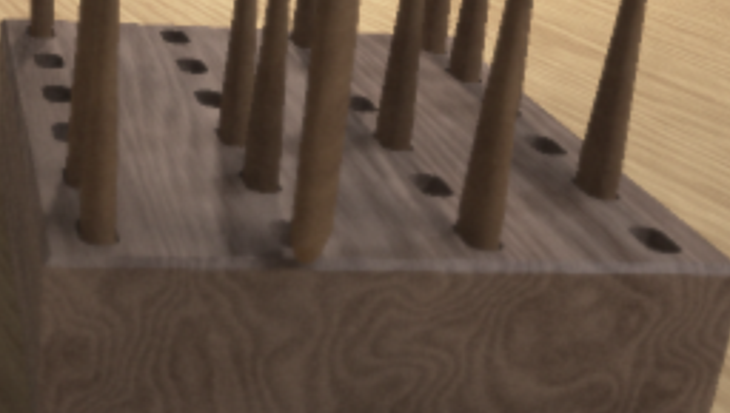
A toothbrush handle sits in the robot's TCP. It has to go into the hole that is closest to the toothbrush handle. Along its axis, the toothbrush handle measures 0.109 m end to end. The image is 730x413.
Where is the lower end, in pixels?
[308, 255]
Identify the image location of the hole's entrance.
[291, 234]
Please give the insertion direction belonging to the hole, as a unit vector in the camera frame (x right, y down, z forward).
[-0.08, 0.89, 0.44]
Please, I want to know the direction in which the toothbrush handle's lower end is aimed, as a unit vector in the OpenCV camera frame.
[-0.08, 0.89, 0.44]
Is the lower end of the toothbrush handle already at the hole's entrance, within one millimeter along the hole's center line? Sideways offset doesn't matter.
Yes
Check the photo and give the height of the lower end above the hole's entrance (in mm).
0.2
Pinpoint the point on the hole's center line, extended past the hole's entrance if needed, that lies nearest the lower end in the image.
[291, 233]
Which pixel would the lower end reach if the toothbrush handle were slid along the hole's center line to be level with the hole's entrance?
[308, 256]
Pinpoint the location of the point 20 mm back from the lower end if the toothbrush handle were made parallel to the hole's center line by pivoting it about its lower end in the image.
[321, 150]
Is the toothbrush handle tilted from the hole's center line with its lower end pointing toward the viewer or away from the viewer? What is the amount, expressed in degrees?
0°
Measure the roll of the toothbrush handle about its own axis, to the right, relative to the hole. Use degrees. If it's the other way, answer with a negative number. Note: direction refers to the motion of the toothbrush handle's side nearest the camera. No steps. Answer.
-29
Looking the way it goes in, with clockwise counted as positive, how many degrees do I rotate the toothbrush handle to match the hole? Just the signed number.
-29
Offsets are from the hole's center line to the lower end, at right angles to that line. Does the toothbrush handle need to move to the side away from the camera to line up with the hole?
Yes
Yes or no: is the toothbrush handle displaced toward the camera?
Yes
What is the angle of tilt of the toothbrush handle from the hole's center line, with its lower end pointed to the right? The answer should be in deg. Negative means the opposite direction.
0
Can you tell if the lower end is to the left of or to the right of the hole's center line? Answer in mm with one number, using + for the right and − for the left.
3.7
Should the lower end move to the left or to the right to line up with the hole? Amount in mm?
3.7 mm left
